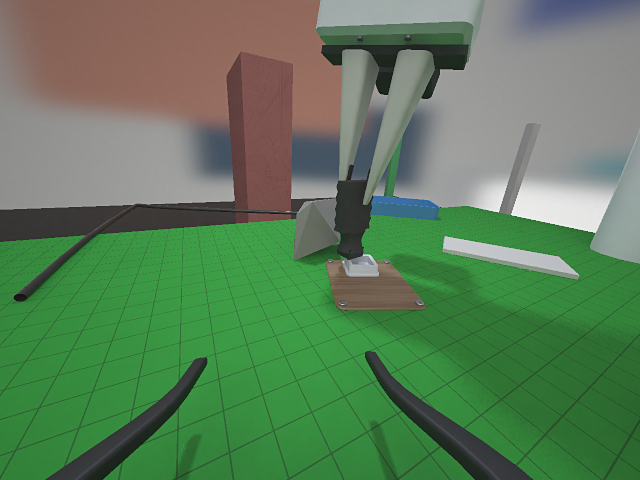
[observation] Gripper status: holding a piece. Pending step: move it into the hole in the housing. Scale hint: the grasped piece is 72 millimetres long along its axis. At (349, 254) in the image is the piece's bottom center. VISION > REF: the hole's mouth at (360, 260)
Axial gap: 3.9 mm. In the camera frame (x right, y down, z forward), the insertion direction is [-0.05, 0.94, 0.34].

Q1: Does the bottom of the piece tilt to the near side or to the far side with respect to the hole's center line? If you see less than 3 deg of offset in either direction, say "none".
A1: none

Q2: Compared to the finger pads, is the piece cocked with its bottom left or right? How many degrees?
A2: 8 deg right
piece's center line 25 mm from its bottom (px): (351, 231)

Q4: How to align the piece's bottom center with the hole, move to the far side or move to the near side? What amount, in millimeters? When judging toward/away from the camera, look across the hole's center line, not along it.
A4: Unclear from this view: probably between 3.0 mm to the near side and 8.0 mm to the far side. A closer look or another angle would help.
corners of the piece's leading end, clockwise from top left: (337, 253), (350, 250), (362, 256), (349, 260)

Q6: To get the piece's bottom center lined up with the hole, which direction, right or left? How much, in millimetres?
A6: 11.4 mm right

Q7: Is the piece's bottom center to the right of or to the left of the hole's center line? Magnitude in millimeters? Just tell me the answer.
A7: 11.4 mm left

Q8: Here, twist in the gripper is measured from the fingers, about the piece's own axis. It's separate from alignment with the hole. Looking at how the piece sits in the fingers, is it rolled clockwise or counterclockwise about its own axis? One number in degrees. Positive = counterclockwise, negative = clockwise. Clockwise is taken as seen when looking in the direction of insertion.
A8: -25

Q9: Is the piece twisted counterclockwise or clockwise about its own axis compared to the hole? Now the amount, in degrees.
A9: 31 deg counterclockwise

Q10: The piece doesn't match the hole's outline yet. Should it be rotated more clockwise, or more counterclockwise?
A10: It should be rotated more clockwise.
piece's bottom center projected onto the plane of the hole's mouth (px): (349, 258)
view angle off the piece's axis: 67 deg
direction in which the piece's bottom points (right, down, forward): [-0.04, 0.94, 0.34]

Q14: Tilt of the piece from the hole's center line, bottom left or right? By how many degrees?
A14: 1 deg right
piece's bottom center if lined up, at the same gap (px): (361, 256)
